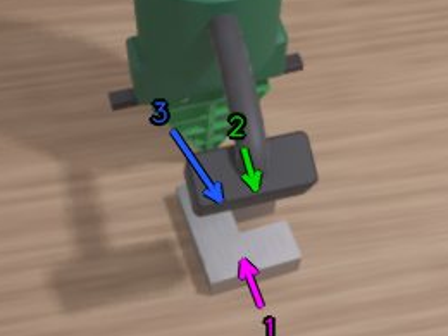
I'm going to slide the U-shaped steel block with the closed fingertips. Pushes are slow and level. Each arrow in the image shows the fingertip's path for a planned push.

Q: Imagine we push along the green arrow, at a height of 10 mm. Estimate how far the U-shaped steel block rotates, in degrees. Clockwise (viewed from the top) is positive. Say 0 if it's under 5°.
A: 9
